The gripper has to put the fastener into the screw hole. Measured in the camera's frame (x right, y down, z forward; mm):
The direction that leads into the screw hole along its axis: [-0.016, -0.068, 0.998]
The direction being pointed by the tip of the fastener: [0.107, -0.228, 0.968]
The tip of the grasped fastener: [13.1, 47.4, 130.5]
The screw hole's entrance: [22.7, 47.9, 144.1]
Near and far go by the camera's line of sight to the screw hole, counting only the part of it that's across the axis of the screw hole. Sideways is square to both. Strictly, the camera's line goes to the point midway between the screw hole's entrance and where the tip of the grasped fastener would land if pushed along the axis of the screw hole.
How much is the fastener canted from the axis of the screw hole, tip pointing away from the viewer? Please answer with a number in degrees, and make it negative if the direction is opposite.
-7
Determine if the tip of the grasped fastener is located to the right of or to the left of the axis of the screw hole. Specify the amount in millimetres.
Left, 8.8 mm
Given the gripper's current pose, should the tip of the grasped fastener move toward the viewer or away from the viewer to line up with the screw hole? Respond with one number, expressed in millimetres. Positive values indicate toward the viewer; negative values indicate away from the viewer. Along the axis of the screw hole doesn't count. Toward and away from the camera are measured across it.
-4.6
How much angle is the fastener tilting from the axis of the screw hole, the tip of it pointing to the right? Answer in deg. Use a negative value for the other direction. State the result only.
10
